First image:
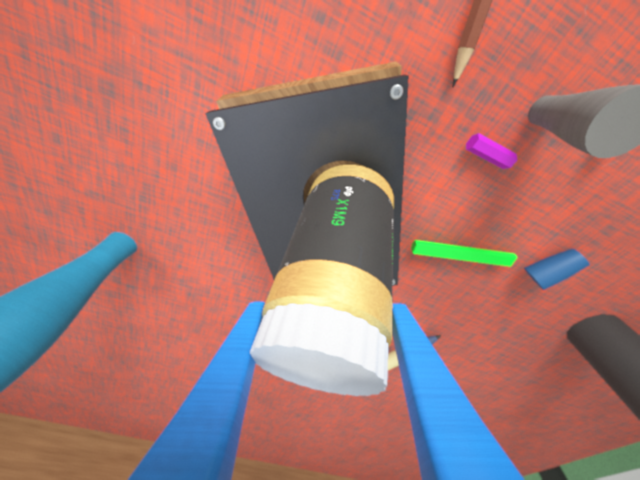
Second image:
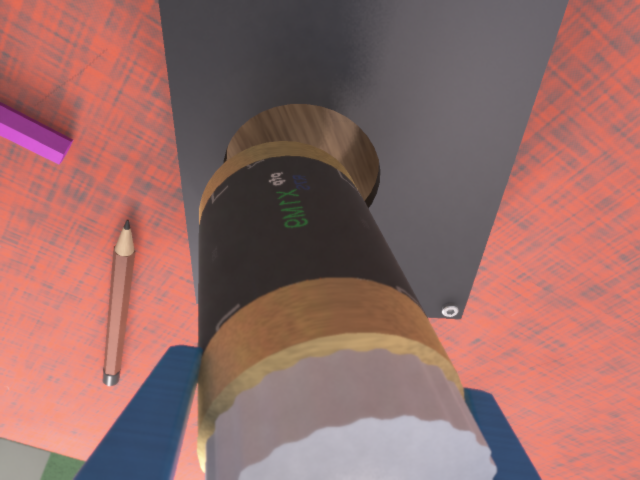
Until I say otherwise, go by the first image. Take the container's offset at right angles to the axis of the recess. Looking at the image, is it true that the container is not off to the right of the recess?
No
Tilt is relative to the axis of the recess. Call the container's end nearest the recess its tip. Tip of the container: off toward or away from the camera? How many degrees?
Toward, 7°
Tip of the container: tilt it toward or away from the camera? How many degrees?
Away, 7°
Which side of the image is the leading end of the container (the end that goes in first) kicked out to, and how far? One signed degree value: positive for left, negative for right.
-12°
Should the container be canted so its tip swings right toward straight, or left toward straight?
Left
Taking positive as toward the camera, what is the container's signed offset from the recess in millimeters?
+5.0 mm
